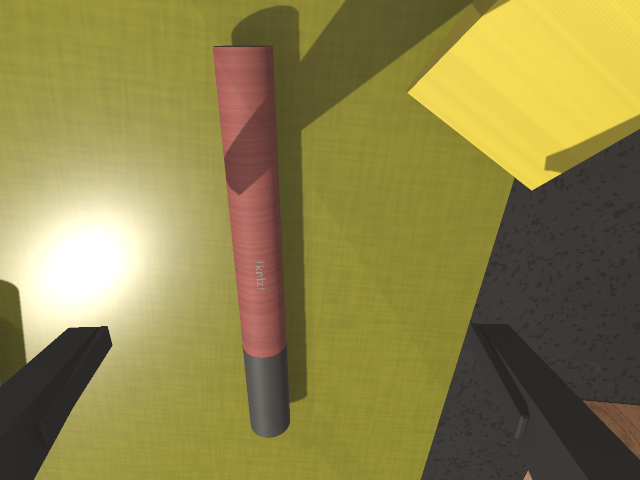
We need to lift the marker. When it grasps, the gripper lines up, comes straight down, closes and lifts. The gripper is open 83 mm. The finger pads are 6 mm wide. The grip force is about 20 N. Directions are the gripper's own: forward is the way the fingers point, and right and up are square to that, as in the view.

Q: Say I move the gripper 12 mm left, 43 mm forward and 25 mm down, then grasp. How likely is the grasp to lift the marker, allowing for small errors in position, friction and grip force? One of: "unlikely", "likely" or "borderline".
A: borderline

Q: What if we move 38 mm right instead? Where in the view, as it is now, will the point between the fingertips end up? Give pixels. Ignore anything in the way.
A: [452, 332]

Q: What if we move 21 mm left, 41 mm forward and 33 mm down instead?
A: [237, 335]
